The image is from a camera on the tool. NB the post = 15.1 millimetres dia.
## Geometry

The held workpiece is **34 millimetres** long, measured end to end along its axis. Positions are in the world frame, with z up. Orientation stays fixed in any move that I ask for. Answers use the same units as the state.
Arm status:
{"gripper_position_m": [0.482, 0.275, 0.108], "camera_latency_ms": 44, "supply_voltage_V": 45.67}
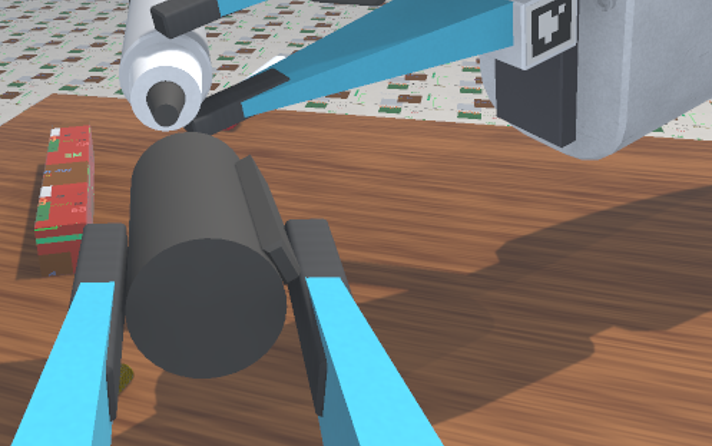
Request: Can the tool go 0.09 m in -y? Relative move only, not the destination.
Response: [0.000, -0.090, 0.000]
